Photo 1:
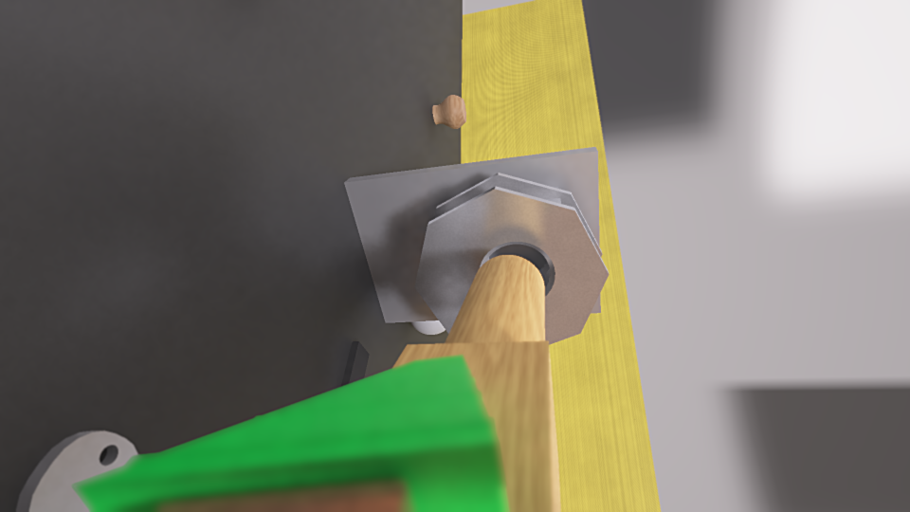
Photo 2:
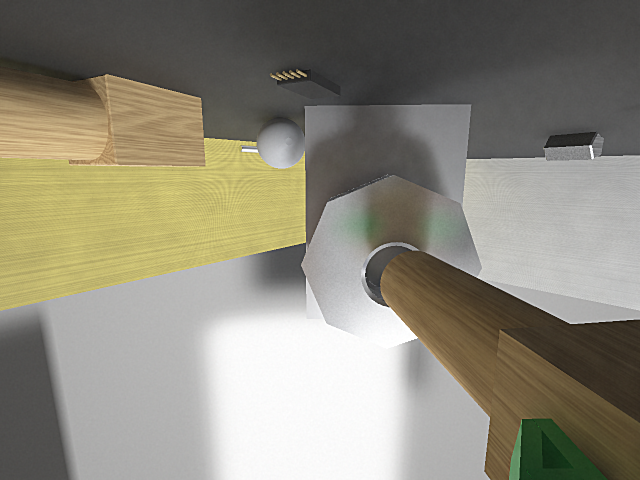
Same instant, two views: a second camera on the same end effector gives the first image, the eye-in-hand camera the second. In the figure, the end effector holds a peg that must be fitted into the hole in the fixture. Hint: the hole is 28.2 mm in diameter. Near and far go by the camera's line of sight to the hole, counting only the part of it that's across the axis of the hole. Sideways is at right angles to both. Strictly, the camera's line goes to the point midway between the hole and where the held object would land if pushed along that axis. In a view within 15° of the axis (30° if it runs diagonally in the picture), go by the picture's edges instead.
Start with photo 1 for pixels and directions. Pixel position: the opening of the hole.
x=516, y=275
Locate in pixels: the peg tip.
x=508, y=288
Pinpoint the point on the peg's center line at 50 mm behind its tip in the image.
x=494, y=352
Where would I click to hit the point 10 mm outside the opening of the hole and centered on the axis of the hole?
x=516, y=287
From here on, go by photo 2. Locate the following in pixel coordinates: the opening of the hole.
x=395, y=275
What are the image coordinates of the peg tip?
x=411, y=282
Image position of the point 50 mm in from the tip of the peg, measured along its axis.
x=487, y=339
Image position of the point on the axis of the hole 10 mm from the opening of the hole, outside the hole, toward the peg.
x=399, y=282
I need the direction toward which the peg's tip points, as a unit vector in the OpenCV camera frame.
[-0.14, -0.19, 0.97]
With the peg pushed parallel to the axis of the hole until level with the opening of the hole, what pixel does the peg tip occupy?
x=404, y=270
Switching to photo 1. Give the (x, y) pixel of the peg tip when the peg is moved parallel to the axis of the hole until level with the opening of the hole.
x=510, y=267
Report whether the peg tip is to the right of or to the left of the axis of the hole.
Left
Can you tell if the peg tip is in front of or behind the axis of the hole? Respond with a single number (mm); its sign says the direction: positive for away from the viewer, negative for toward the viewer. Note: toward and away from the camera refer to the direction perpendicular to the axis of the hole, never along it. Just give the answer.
-3.5
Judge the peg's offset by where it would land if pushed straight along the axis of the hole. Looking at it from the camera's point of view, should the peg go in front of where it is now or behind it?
behind
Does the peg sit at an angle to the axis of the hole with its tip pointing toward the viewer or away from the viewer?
Away
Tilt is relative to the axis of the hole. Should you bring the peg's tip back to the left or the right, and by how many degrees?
The left, 3°
